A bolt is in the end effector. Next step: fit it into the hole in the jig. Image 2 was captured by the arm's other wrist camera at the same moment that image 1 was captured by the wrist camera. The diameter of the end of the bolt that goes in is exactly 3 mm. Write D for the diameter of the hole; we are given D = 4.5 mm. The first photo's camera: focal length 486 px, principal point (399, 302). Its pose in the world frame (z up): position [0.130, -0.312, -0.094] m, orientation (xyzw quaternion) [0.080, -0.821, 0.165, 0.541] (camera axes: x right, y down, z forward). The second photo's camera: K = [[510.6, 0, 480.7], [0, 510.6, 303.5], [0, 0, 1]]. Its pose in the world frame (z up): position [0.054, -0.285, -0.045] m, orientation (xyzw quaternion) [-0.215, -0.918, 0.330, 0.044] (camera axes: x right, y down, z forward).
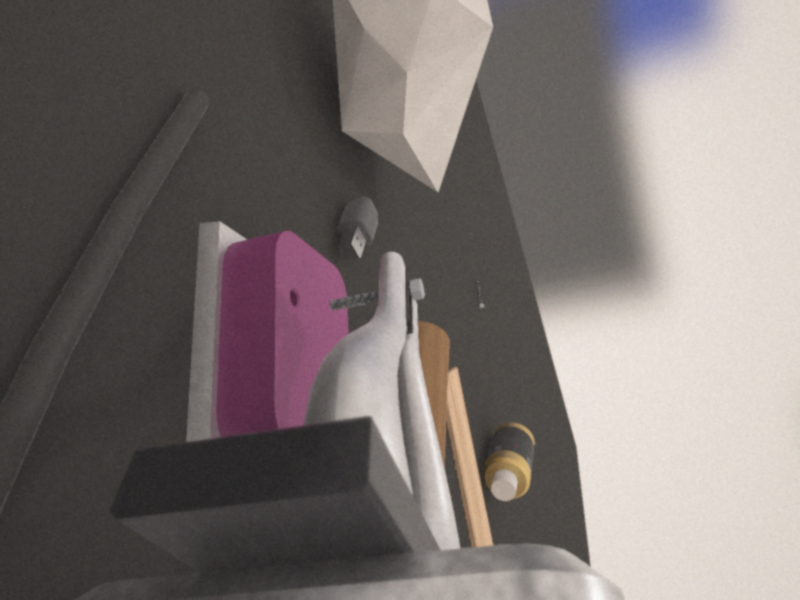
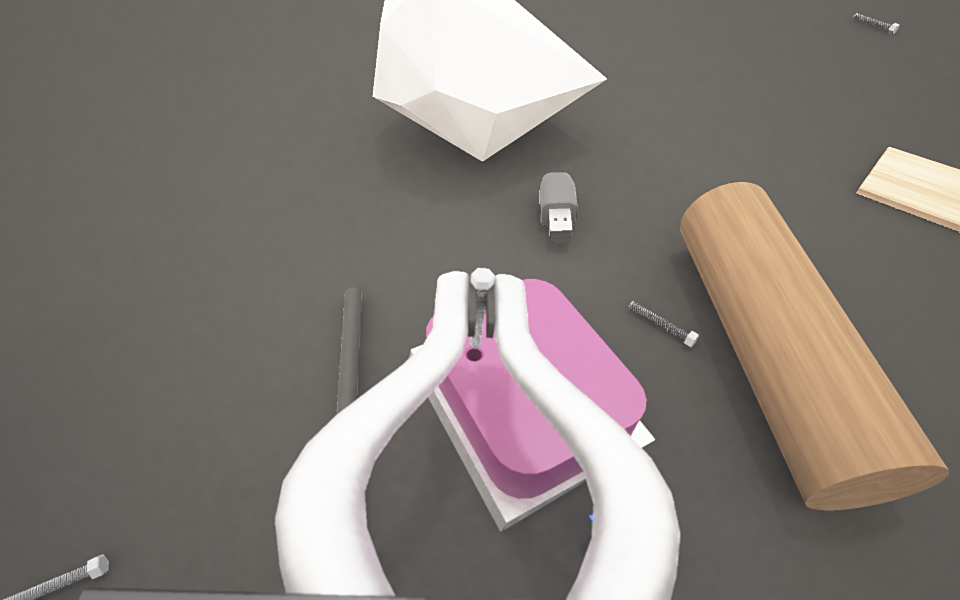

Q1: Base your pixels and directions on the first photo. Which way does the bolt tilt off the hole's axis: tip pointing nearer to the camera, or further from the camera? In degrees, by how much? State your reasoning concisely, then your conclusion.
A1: If it were straight, the bolt would be seen about 67° from end-on
It's seen about 72° from end-on
Its rear end leans 72 - 67 = 5° further from the camera, so its tip points nearer to the camera
Answer: nearer, 5°
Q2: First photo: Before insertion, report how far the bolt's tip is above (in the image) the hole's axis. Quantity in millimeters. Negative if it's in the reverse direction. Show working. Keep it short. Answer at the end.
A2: Tip at (331, 305), hole at (295, 298)
Gap along the axis ≈ 11.7 mm
Pushed straight in, it lands at (290, 312)
Its miss has a component of 13.3 px toward the bottom of the picture
Scale that way ≈ 3.76 px/mm
Offset = 13.3 / 3.76 = 3.5 mm
Answer: -3.5
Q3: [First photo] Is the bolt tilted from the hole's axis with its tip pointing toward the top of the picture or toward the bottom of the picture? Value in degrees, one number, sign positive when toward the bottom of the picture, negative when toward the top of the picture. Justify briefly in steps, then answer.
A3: Tip at (331, 305)
20 mm back along its center line: (407, 291)
If it were straight, that would be at (405, 292)
The difference has a component of 1.2 px toward the top of the picture
At about 4.05 px/mm, that's 1.2 / 4.05 = 0.3 mm
Its rear end leans asin(0.3 / 20) = 1° that way, so its tip points toward the bottom of the picture
Answer: 1
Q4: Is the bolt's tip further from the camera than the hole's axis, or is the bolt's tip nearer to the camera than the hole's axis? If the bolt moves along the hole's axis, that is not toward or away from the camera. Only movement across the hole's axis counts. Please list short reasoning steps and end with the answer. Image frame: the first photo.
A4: The first photo: tip at (331, 305), hole at (295, 298)
The second photo: tip at (475, 343), hole at (474, 353)
Let g be the gap along the axis, d the offset away from the first photo's camera, and s the offset downward in the first photo
s ≈ 3.5 mm
In the first photo it looks 8.6 mm out along the axis: 0.89 g + 0.46 d - 0.01 s = 8.6
In the second photo it looks 0.2 mm across the axis (right is positive): 0.64 d + 0.76 s = 0.2
Solving: g = 11.7 mm, d = -3.8 mm
Answer: nearer
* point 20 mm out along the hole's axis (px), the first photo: (364, 285)
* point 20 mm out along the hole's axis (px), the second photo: (475, 307)
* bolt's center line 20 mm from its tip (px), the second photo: (481, 286)
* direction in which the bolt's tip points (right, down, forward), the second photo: [-0.08, 0.72, 0.69]
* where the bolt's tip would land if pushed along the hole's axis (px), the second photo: (474, 369)
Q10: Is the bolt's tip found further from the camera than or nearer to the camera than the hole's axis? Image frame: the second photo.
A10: nearer
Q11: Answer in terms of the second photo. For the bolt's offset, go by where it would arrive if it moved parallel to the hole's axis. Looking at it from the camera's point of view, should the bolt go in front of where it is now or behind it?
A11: behind
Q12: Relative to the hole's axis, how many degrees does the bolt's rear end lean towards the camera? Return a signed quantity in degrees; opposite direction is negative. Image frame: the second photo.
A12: -5
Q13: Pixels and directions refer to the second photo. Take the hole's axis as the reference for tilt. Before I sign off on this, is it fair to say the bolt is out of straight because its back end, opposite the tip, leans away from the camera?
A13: Yes
